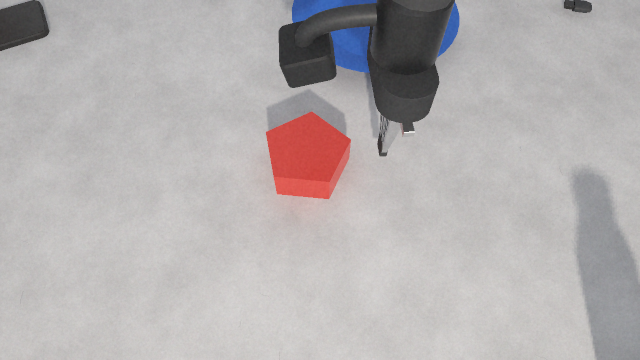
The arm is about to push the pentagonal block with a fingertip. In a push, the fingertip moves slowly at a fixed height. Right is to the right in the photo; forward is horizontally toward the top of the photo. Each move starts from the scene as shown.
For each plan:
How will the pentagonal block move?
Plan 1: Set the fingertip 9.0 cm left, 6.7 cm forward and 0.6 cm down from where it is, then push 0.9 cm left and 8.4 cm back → It slides, and turns counterclockwise by about 40° (seen from above).
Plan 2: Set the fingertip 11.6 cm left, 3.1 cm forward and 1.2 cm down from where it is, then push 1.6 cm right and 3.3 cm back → It slides, and turns counterclockwise by about 25° (seen from above).
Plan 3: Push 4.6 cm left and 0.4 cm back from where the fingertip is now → It slides along with almost no turn.
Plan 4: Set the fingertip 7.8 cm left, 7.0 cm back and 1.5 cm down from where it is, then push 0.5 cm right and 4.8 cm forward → It slides along with almost no turn.
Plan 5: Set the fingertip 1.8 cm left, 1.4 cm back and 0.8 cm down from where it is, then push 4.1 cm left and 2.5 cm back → It slides, and turns clockwise by about 20° (seen from above).
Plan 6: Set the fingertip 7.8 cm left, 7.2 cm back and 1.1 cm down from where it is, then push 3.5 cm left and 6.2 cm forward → It slides, and turns clockwise by about 35° (seen from above).
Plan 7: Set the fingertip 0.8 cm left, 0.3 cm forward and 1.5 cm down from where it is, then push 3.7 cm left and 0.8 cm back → It slides along with almost no turn.
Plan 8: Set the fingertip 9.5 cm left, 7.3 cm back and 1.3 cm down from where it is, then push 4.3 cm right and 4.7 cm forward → It slides, and turns counterclockwise by about 30° (seen from above).
